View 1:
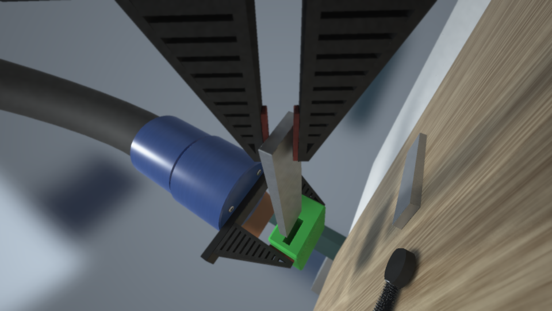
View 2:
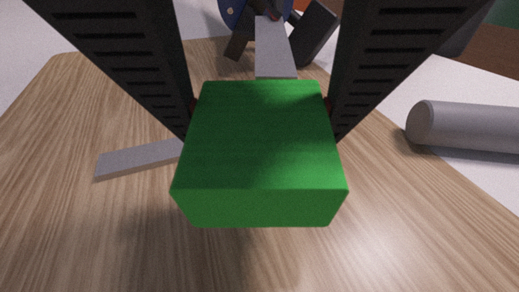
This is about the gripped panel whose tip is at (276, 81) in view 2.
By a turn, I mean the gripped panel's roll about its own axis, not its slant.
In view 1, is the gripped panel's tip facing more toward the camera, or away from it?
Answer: Away
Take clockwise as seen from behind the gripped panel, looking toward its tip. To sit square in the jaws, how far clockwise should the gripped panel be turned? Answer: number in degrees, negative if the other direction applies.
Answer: -30
